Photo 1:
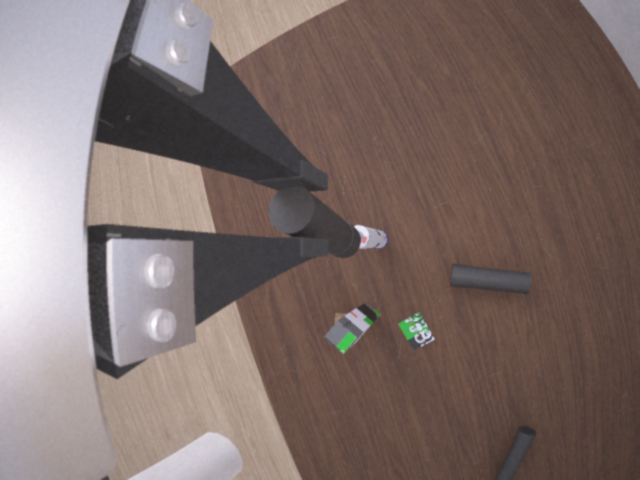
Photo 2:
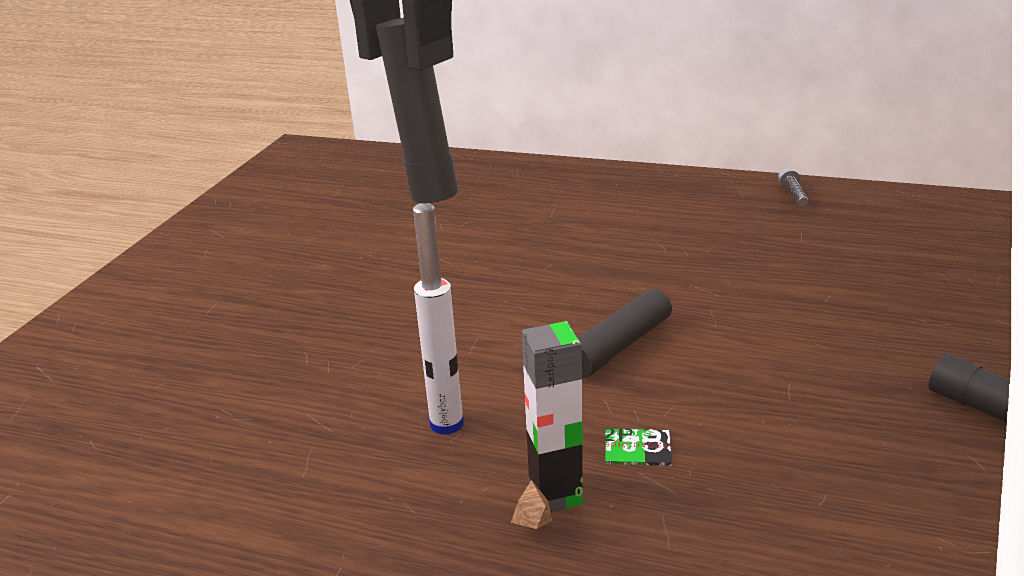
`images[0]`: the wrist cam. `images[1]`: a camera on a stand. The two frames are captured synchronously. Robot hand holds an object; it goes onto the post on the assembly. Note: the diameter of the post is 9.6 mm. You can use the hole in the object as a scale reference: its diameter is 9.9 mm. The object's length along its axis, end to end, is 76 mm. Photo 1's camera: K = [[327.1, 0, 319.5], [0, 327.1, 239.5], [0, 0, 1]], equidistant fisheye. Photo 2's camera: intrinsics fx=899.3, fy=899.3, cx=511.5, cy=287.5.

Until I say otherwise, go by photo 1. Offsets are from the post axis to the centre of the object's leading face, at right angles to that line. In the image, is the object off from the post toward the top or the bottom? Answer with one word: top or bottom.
bottom
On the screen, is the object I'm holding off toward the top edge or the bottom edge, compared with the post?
bottom
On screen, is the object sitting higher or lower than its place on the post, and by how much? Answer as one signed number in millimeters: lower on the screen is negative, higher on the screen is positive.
-3.7 mm
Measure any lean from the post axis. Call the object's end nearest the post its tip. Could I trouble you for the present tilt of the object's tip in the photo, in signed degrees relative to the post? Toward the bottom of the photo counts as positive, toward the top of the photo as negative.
+9°
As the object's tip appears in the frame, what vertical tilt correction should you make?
Tip tilted up
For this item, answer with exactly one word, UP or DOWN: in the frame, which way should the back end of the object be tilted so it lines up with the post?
DOWN
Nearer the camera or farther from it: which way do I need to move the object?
Farther from it.
